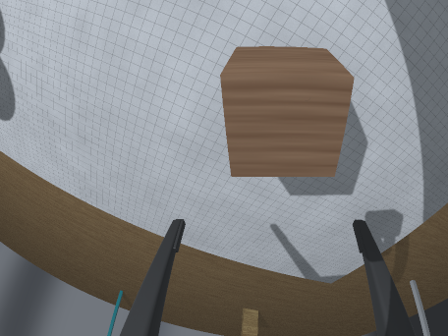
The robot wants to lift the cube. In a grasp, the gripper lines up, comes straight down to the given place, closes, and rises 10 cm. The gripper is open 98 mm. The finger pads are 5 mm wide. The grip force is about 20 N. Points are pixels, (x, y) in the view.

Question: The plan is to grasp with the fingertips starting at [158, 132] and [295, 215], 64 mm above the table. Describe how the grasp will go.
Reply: The fingers miss it, and close on air.
